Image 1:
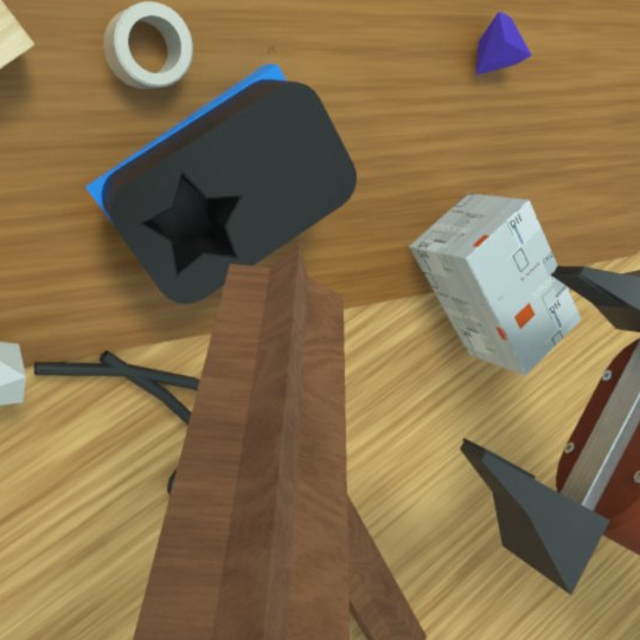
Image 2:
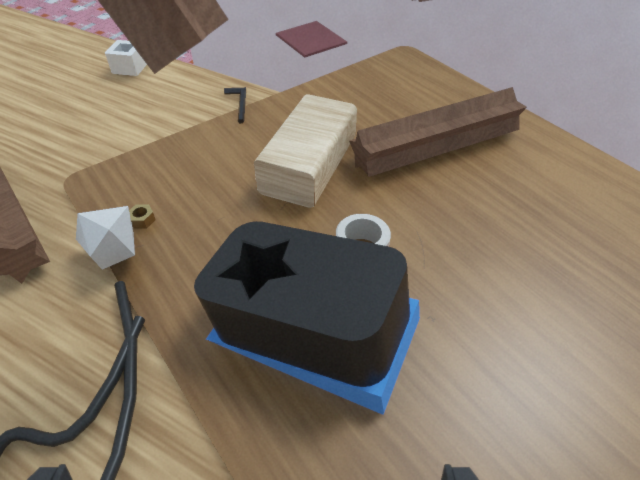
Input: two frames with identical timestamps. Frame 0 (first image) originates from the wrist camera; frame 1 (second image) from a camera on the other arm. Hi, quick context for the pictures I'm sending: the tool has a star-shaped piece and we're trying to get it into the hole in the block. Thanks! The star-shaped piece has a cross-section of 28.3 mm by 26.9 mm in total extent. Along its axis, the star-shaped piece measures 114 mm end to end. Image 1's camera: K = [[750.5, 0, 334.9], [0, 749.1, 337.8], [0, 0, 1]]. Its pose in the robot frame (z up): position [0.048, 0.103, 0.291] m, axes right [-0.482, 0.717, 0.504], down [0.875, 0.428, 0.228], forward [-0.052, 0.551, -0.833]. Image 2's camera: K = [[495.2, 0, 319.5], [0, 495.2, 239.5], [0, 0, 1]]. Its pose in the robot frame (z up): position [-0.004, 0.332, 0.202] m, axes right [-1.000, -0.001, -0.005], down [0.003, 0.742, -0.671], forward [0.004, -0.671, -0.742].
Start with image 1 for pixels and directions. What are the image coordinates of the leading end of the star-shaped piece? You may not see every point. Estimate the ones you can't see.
[282, 296]
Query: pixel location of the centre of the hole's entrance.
[196, 226]
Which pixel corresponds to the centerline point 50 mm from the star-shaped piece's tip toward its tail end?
[266, 427]
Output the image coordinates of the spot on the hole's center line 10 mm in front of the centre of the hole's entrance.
[202, 232]
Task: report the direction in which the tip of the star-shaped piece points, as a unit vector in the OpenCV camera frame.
[0.00, -0.54, 0.84]
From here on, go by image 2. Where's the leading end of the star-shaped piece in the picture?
[188, 48]
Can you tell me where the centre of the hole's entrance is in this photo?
[258, 264]
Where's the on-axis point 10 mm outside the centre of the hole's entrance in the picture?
[252, 248]
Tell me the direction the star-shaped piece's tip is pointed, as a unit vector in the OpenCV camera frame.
[0.52, 0.72, 0.45]
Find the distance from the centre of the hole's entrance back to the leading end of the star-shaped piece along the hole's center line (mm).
95.1 mm
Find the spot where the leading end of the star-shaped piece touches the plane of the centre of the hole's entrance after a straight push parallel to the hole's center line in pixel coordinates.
[264, 263]
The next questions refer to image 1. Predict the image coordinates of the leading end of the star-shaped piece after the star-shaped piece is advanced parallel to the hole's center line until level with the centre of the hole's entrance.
[200, 219]
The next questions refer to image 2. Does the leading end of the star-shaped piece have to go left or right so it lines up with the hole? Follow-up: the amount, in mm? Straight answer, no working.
left, 2.6 mm
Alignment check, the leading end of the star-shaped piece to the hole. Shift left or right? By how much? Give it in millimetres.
left, 2.6 mm
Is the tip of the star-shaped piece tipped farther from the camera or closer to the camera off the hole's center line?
closer
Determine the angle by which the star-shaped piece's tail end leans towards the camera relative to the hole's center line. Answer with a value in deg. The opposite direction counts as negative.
-17
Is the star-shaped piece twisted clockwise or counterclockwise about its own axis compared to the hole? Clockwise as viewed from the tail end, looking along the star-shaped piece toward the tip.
clockwise
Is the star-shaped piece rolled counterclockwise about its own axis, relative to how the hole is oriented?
no
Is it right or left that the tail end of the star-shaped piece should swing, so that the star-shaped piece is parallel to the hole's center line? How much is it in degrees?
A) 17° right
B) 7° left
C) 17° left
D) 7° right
A
